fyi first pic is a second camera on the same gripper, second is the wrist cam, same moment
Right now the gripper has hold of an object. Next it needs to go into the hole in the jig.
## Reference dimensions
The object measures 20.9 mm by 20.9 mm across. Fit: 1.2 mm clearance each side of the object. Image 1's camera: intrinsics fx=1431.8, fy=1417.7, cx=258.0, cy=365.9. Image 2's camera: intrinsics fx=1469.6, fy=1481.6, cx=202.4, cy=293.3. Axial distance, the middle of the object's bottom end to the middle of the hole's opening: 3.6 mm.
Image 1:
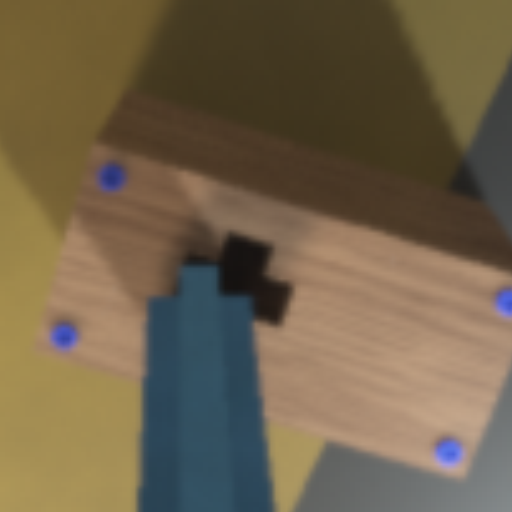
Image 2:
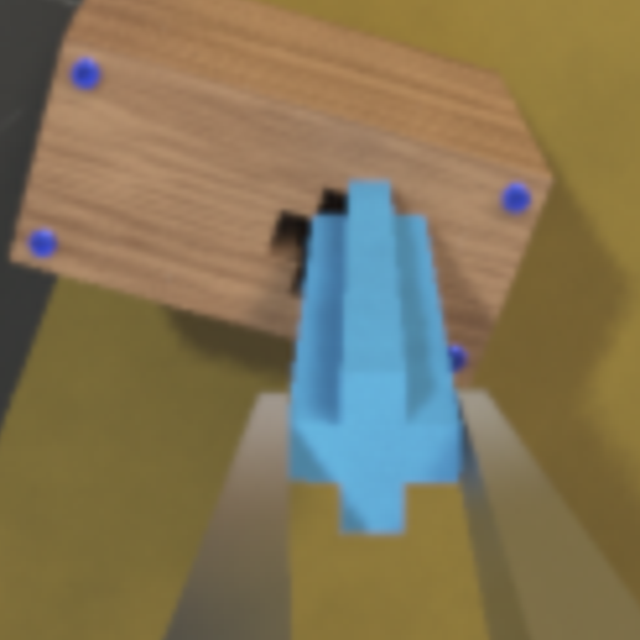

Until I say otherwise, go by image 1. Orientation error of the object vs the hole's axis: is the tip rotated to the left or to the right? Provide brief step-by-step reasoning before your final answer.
Tip at [198, 313]
50 mm back along its center line: [203, 431]
If it were straight, that would be at [187, 399]
The difference has a component of 18.8 px to the right
At about 5.86 px/mm, that's 18.8 / 5.86 = 3.2 mm
Its tail end leans asin(3.2 / 50) = 4° that way, so its tip points to the left
Final answer: left

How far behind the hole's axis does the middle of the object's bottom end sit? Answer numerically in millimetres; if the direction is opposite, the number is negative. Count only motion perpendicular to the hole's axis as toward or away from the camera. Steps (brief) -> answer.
Image 1: tip at [198, 313], hole at [234, 290]
Image 2: tip at [368, 235], hole at [330, 248]
Let g be the gap along the axis, d the offset away from image 1's camera, and s the offset to the right in image 1
s ≈ -6.7 mm
In image 1 it looks 5.2 mm out along the axis: 0.28 g + 0.96 d + 0.04 s = 5.2
In image 2 it looks -1.8 mm out along the axis: 0.38 g - 0.91 d - 0.17 s = -1.8
Solving: g = 3.5 mm, d = 4.7 mm
Final answer: 4.7

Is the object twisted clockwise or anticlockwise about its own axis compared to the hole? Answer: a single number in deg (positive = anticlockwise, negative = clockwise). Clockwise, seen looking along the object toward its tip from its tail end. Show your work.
Across its tip, its midline runs from [147, 314] to [250, 312]
Matched to the hole, that would run from [149, 300] to [247, 327]
So it's rolled about 18° anticlockwise
Final answer: 18

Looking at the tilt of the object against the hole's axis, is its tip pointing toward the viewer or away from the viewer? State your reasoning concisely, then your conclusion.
If it were straight, the object would be seen about 17° from end-on
It's seen about 24° from end-on
Its tail end leans 24 - 17 = 7° away from the viewer, so its tip points toward the viewer
Final answer: toward
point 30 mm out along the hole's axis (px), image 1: [231, 335]
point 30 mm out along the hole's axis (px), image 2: [336, 313]
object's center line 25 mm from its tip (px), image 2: [369, 272]
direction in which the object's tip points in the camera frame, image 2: [0.10, -0.29, 0.95]
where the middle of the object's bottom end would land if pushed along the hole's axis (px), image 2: [367, 228]
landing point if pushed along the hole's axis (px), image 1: [199, 308]

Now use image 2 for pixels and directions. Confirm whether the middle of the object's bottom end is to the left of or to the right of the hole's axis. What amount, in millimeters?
7.5 mm right

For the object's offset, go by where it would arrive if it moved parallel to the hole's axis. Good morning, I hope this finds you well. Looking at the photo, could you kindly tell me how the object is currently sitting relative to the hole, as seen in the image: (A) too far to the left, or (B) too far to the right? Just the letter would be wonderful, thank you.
B
